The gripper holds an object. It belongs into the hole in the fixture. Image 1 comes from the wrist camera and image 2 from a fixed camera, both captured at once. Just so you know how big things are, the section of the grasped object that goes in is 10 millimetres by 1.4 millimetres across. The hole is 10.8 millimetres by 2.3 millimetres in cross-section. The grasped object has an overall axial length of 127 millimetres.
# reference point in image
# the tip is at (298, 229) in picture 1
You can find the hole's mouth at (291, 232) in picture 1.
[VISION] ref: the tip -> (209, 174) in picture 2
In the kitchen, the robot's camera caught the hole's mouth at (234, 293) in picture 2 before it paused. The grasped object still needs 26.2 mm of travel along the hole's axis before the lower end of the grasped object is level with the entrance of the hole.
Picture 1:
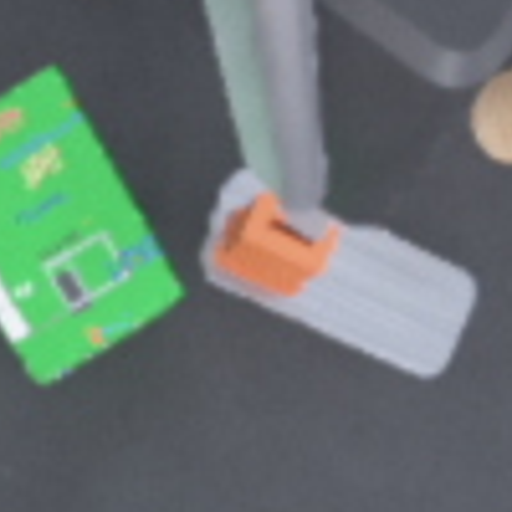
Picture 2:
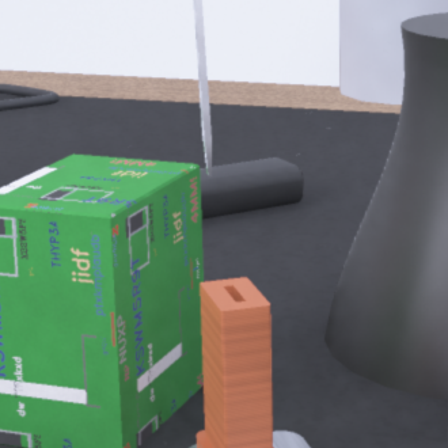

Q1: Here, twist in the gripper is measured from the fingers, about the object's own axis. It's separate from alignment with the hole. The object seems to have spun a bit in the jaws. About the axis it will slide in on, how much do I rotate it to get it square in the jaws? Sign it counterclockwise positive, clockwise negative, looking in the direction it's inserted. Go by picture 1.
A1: -17°
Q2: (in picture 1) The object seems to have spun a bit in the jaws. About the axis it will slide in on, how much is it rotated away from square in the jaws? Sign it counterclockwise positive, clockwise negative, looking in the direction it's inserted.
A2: 17°
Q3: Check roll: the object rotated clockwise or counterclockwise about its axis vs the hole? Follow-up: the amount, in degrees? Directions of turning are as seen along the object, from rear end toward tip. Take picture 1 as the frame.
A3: clockwise, 11°
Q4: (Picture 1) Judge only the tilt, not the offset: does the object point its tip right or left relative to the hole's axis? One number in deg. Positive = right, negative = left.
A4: +7
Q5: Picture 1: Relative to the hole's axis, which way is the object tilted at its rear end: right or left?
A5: left
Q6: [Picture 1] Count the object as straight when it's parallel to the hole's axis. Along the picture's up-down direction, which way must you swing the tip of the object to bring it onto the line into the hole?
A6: Upward
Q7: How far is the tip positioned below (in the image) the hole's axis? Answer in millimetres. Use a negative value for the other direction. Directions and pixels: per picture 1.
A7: +2.9
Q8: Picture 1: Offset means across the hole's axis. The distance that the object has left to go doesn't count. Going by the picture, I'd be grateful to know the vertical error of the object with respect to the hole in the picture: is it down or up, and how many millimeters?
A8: Down, 2.9 mm
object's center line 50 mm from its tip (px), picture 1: (322, 166)
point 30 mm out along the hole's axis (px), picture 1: (320, 210)
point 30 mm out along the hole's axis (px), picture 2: (230, 158)
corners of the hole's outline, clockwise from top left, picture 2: (223, 286), (233, 285), (246, 301), (235, 302)
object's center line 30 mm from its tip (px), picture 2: (199, 31)
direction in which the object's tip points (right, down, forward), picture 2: [0.04, 0.98, 0.17]
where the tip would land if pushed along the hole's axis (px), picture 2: (213, 292)
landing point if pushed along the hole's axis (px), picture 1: (275, 246)
